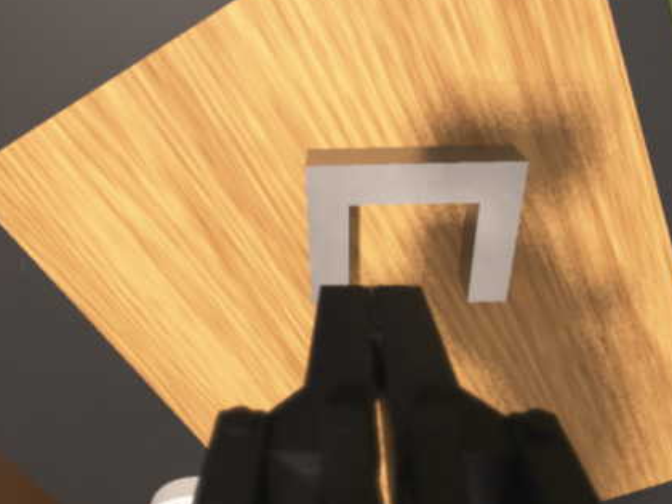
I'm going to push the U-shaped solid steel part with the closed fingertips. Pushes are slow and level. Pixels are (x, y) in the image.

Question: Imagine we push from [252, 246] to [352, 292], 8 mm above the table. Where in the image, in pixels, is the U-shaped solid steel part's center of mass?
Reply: [409, 212]

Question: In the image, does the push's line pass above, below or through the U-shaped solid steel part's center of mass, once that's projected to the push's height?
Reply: Below it

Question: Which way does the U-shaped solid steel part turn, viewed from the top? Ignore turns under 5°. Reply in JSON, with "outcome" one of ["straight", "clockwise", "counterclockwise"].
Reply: {"outcome": "counterclockwise"}
